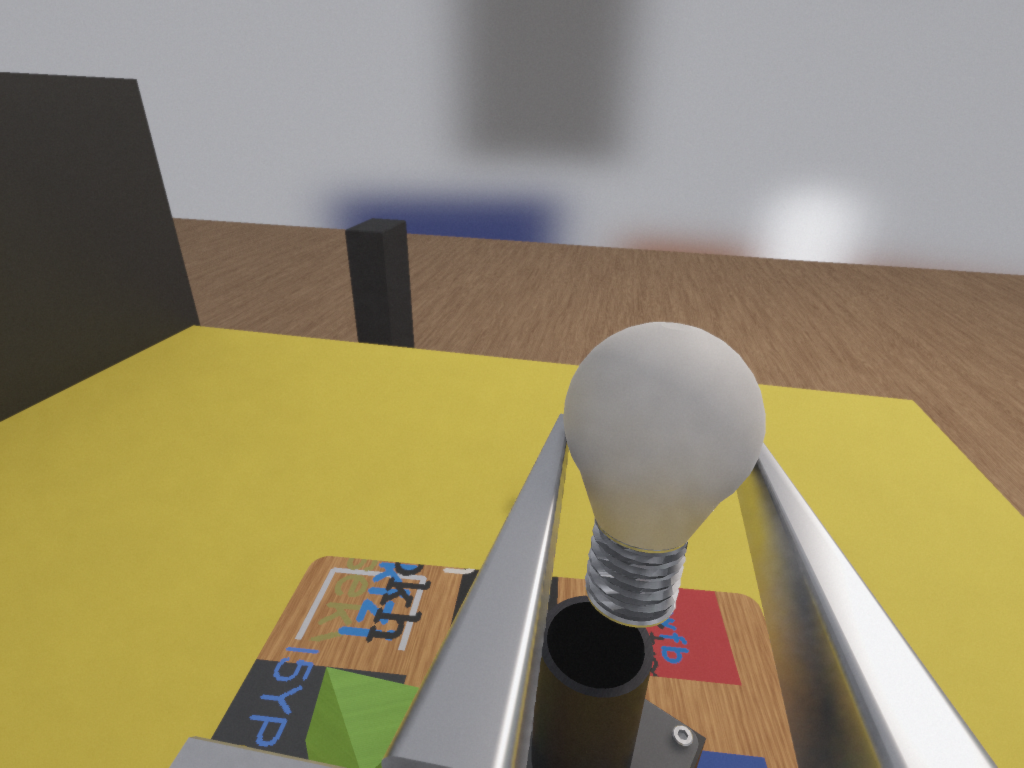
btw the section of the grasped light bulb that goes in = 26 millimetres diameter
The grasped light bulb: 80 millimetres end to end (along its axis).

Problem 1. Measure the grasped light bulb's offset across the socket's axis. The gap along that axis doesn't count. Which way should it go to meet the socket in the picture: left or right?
Left
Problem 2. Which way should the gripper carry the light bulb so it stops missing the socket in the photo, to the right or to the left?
It should carry it to the left.
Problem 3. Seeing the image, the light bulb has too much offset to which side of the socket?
The right
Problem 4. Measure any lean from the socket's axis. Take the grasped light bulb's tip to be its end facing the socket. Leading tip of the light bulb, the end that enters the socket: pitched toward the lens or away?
Toward the lens
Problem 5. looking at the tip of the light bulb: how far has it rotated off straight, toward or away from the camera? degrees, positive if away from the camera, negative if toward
-7°
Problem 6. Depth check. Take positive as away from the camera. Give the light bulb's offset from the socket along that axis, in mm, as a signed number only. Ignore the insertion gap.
+9
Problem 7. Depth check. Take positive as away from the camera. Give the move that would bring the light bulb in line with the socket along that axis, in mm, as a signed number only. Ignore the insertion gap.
-9
